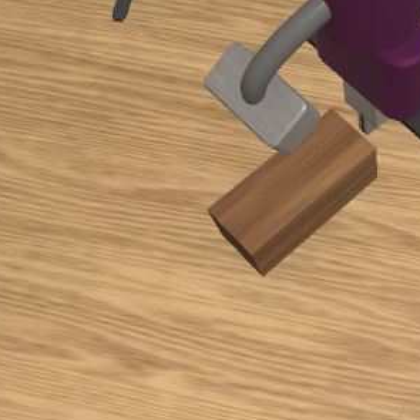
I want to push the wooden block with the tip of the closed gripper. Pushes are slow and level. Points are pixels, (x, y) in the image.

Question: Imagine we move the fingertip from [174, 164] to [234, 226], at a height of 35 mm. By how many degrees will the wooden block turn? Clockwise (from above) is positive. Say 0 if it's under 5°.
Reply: -20
